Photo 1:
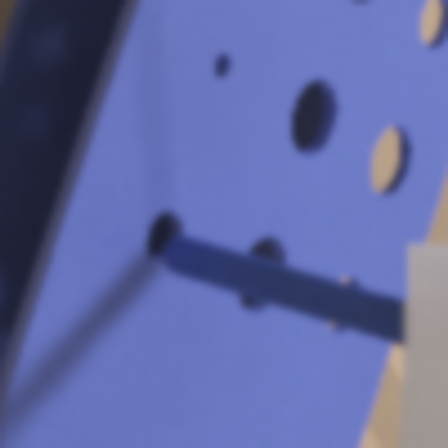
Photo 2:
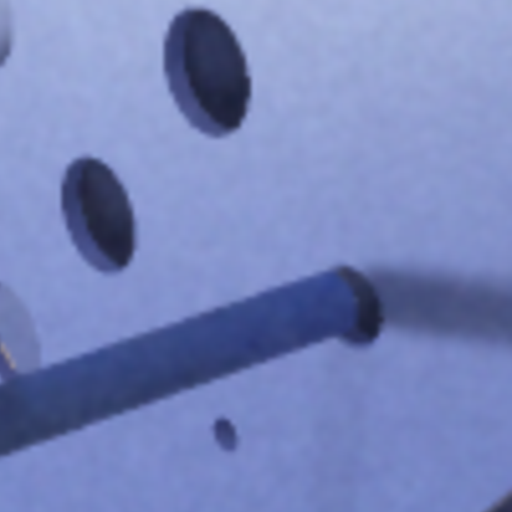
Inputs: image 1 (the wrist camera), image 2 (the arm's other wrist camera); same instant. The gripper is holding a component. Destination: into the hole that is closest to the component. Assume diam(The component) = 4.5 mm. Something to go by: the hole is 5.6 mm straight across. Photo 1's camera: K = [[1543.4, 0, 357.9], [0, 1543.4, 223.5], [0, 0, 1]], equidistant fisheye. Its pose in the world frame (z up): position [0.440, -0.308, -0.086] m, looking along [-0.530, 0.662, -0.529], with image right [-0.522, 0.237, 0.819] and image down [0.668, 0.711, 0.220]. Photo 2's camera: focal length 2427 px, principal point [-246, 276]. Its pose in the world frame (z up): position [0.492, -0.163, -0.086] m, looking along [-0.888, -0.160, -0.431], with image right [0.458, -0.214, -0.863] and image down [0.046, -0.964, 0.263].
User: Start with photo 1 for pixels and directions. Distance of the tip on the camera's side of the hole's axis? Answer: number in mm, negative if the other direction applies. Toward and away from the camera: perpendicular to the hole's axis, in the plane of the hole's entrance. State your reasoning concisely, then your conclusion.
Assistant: Photo 1: tip at [176, 253], hole at [165, 237]
Photo 2: tip at [335, 301], hole at [350, 307]
Let g be the gap along the axis, d the offset away from photo 1's camera, and s the offset downward in photo 1
s ≈ 1.3 mm
In photo 1 it looks 1.7 mm out along the axis: 0.78 g + 0.63 d = 1.7
In photo 2 it looks -0.7 mm across the axis (down is positive): -0.94 d - 0.33 s = -0.7
Solving: g = 1.9 mm, d = 0.3 mm
So: -0.3
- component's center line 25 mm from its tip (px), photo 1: [364, 311]
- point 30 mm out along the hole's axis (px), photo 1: [392, 305]
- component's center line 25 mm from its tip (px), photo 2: [35, 407]
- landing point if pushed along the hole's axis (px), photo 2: [357, 294]
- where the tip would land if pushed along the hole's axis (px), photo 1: [163, 249]
